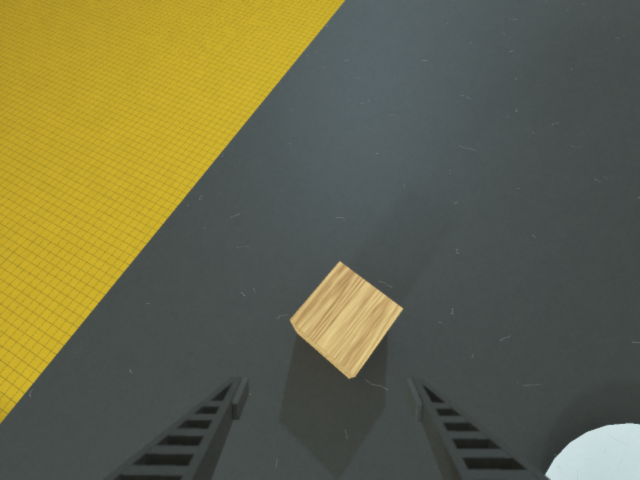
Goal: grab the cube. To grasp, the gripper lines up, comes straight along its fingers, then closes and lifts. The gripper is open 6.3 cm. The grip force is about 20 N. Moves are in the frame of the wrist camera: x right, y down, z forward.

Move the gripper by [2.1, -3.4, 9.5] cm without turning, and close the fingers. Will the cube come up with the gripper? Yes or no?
No
